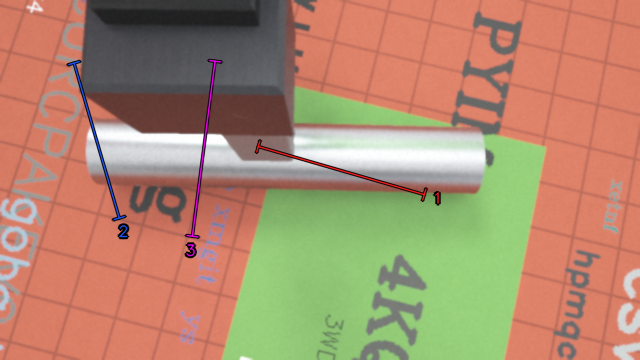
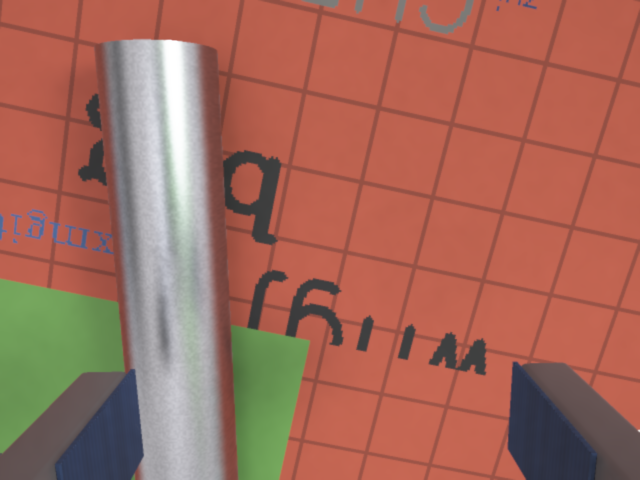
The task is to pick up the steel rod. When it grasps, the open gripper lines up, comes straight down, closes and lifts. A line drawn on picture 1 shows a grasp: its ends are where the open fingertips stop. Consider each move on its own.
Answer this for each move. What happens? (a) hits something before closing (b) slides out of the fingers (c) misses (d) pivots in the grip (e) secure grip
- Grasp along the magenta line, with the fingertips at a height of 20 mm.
b
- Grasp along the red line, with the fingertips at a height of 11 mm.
a
